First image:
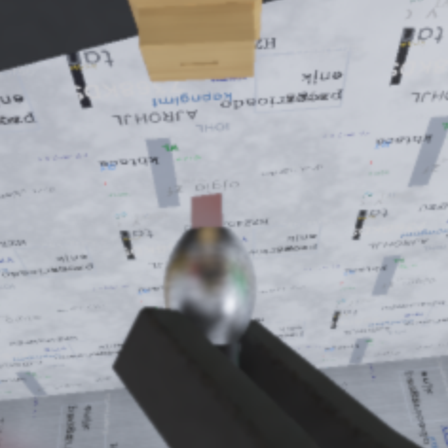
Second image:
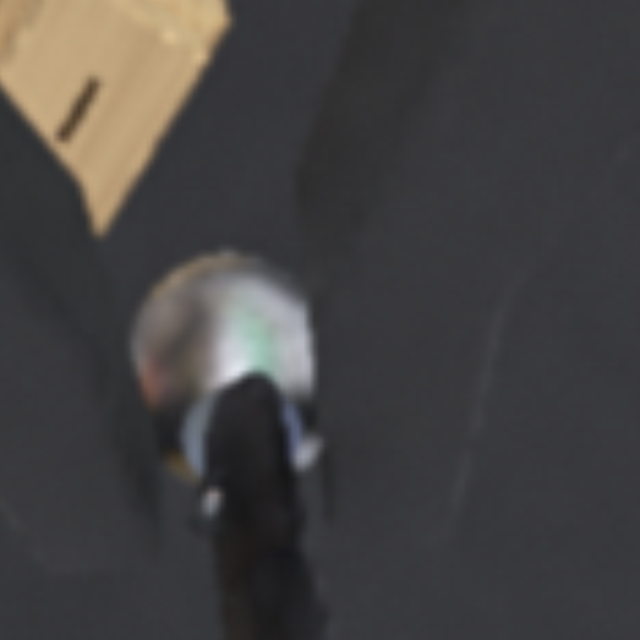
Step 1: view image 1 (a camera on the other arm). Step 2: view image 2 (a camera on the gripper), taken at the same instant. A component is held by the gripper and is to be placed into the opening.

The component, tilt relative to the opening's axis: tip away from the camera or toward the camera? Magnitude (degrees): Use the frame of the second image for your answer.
0°
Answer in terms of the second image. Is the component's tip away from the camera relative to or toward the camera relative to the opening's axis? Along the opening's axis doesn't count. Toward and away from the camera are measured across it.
away
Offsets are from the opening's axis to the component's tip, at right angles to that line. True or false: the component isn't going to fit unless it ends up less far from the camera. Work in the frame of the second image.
True
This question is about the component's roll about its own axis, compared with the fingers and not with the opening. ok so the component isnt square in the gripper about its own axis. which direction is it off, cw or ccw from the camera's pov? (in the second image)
cw
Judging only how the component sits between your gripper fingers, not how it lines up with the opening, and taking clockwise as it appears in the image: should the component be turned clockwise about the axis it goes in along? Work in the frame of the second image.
No
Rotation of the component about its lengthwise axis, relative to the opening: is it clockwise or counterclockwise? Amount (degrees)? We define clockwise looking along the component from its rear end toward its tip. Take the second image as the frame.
counterclockwise, 19°
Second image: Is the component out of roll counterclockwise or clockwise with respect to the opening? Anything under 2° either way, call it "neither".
counterclockwise
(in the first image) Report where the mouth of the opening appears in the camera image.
(200, 64)
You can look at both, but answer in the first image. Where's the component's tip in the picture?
(207, 195)
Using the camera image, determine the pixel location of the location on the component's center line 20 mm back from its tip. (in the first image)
(211, 323)
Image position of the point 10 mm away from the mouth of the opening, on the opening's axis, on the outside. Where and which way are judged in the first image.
(201, 123)
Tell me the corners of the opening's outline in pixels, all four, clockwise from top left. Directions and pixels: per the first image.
(181, 63), (218, 62), (218, 65), (182, 66)
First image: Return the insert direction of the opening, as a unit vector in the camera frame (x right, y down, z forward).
[-0.05, -0.93, 0.36]
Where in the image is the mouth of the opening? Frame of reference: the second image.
(78, 111)
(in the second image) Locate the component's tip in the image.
(218, 286)
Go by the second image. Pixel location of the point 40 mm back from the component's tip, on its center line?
(265, 580)
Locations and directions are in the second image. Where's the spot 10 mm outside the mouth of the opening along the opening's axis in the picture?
(79, 157)
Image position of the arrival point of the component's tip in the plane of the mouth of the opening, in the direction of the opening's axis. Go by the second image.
(204, 193)
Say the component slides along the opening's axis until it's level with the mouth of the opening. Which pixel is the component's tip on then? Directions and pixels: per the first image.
(203, 93)
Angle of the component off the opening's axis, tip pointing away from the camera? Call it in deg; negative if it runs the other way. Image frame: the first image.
0
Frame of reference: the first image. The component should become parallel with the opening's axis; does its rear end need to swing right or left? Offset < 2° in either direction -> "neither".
neither
